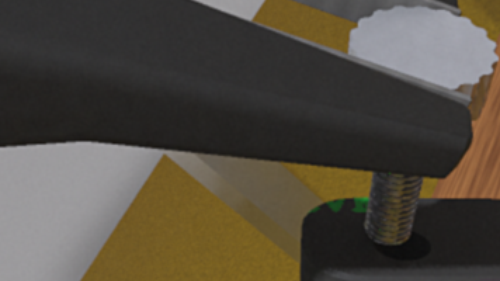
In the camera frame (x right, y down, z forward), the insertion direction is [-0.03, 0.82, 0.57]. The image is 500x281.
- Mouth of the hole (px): (402, 244)
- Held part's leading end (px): (387, 229)
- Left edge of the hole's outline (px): (373, 241)
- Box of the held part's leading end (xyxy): [364, 212, 410, 246]
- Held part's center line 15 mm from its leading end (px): (406, 133)

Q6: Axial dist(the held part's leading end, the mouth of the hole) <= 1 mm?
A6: Yes
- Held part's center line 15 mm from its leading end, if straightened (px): (400, 114)
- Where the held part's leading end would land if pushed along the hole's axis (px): (386, 235)

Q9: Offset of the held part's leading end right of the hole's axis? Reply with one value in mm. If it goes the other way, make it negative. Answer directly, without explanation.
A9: -2.0

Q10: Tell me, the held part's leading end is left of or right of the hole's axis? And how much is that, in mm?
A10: Left, 2.0 mm

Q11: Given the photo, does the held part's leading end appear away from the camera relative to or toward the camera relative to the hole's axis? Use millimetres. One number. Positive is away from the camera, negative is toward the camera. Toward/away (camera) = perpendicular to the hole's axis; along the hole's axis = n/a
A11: 1.8

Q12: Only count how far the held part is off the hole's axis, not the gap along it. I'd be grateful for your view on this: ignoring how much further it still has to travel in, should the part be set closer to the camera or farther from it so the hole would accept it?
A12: closer

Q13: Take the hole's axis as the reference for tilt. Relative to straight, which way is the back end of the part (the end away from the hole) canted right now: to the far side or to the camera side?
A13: Camera side

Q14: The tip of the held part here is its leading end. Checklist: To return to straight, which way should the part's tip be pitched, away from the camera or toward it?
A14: The tip should be pitched 15° toward the camera.
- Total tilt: 15°
